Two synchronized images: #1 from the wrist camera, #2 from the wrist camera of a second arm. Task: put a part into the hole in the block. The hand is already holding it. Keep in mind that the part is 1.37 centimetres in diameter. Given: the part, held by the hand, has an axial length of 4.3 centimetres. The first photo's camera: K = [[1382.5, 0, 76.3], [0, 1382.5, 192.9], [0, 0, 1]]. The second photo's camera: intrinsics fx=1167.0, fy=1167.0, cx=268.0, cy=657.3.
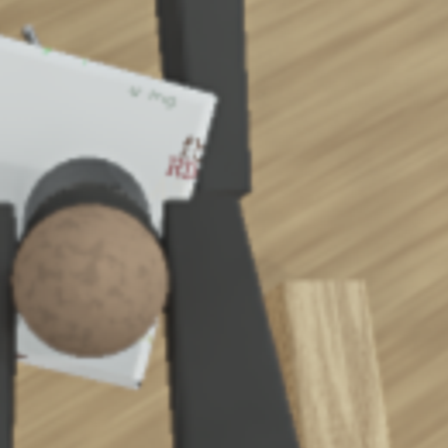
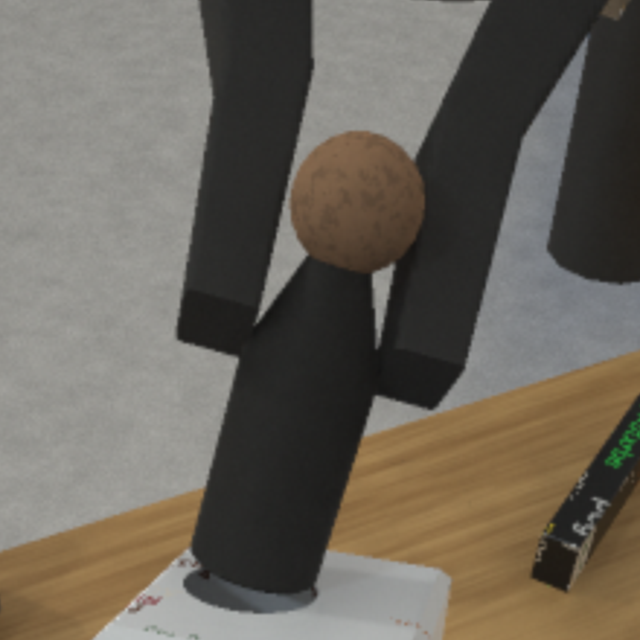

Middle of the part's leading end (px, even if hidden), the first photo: (89, 245)
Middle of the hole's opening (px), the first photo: (87, 221)
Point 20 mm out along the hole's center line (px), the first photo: (126, 238)
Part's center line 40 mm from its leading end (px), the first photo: (90, 286)
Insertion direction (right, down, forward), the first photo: [-0.17, -0.06, 0.98]
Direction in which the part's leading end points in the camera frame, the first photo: [0.01, -0.04, 1.00]
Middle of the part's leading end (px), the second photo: (252, 566)
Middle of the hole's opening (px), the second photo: (250, 586)
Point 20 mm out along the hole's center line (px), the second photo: (267, 392)
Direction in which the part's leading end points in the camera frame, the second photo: [-0.27, 0.87, 0.42]
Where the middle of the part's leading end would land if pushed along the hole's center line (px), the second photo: (251, 578)
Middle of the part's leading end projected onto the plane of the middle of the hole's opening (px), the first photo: (87, 244)
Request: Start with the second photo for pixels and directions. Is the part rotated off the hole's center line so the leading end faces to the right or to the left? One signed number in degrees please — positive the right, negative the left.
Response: -11
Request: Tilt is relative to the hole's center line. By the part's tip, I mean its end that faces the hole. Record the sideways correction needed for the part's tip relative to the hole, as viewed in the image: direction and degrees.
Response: Right, 11°
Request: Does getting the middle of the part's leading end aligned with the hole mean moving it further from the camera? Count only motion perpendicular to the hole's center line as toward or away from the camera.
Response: No
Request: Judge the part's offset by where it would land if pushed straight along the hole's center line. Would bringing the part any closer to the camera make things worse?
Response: No
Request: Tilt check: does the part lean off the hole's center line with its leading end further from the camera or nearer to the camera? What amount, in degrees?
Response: Further, 1°
